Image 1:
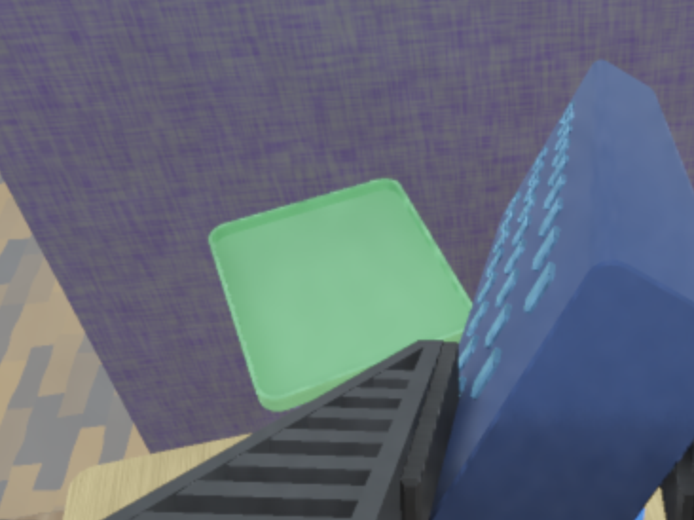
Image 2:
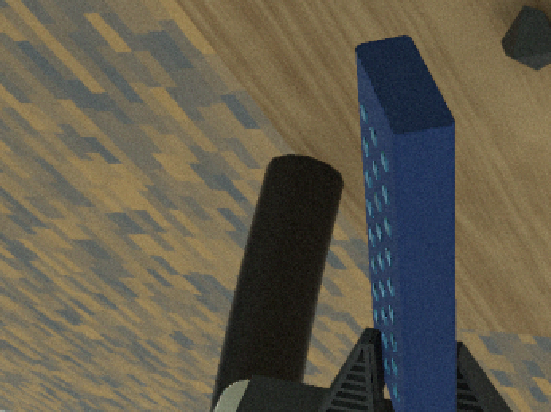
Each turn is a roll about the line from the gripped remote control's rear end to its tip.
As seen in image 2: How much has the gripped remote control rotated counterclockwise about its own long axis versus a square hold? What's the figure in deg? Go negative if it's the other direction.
28

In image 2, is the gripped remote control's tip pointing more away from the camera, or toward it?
Toward

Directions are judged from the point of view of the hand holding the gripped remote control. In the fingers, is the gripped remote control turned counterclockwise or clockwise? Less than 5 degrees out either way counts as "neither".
Clockwise
